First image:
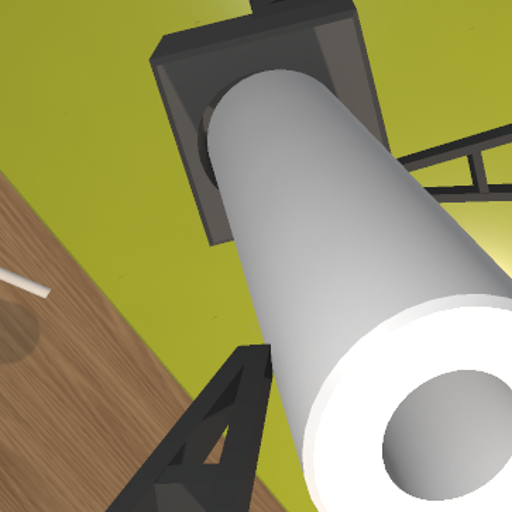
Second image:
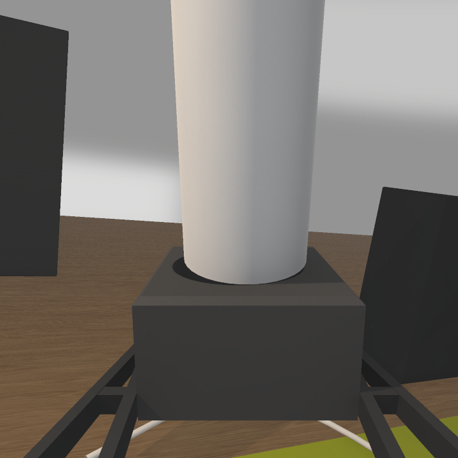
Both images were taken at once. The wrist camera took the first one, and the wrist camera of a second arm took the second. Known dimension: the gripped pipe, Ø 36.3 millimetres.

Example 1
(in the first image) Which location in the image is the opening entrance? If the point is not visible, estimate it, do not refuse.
(274, 142)

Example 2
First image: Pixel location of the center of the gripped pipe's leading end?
(278, 137)

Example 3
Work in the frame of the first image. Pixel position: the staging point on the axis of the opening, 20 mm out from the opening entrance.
(274, 169)

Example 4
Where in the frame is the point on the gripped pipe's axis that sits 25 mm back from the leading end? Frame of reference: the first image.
(296, 168)

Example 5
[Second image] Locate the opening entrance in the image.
(238, 264)

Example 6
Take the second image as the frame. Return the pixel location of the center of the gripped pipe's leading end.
(244, 255)

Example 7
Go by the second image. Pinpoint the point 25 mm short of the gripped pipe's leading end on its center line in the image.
(245, 172)

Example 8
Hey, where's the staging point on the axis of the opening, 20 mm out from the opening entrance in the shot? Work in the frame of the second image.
(238, 198)

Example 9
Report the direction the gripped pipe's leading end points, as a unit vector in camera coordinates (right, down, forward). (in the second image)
[0.00, 0.94, 0.35]

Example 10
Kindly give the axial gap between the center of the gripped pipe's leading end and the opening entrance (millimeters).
3

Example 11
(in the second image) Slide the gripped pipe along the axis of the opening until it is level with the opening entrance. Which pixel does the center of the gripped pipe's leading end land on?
(244, 265)

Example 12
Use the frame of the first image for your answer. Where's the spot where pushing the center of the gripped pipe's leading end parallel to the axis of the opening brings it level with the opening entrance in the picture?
(278, 134)

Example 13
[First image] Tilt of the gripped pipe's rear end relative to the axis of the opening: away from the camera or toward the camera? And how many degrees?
2° toward

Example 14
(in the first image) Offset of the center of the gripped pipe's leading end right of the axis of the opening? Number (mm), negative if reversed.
1

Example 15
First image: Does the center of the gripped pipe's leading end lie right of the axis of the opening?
yes

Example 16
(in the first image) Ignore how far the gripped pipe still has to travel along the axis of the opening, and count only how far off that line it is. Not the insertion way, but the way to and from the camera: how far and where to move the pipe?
2 mm farther from the camera

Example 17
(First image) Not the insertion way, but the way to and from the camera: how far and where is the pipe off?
2 mm too close to the camera
